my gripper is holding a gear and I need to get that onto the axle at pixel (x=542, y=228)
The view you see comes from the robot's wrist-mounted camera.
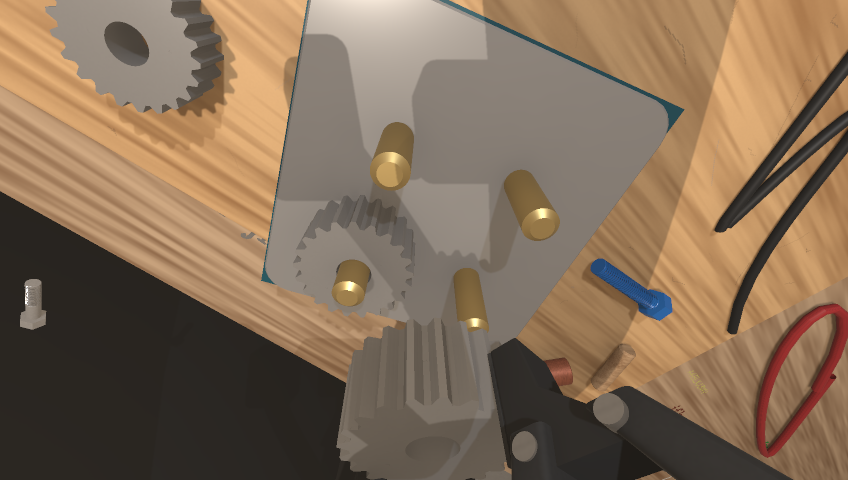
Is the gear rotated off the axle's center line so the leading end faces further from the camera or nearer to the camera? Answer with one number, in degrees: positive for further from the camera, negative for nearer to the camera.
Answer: -3.7
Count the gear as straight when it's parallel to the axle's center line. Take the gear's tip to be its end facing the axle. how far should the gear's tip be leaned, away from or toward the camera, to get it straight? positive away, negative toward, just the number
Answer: +3.7°
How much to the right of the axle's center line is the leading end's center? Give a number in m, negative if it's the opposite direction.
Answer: -0.0388
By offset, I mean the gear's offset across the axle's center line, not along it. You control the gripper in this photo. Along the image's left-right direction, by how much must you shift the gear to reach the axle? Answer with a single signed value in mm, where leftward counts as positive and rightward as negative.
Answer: -38.8 mm
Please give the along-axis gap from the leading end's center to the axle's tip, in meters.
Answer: 0.0262
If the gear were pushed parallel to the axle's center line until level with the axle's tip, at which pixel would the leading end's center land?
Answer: (428, 305)
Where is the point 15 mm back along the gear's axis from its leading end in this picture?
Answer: (431, 426)
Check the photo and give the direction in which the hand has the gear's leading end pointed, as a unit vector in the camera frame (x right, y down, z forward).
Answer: [-0.03, -0.60, 0.80]
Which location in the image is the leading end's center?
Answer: (429, 371)
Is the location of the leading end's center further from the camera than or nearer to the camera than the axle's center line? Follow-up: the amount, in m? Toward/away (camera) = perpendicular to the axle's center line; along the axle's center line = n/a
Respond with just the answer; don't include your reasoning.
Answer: 0.0210 m further
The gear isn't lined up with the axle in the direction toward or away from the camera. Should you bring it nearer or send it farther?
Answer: Nearer
